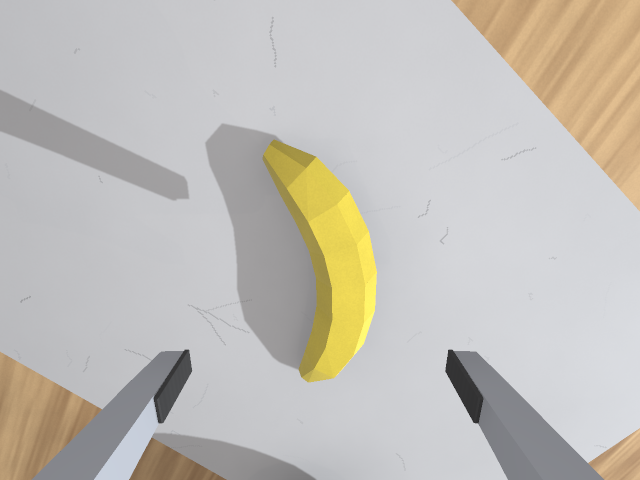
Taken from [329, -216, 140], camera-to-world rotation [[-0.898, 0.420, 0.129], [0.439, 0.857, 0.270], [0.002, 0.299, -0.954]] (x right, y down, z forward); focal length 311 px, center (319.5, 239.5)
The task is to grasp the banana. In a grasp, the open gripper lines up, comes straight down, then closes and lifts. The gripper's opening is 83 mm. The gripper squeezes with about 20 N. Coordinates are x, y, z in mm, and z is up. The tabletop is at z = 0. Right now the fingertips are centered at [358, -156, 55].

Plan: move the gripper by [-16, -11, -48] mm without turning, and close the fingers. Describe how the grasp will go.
It's held firmly, and lifts cleanly.

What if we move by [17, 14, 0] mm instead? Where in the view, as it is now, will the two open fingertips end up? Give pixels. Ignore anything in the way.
[171, 407] and [413, 407]

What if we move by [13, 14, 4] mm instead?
[177, 414] and [428, 414]

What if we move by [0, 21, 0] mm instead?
[226, 405] and [468, 405]

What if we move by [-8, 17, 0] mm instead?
[238, 388] and [485, 388]
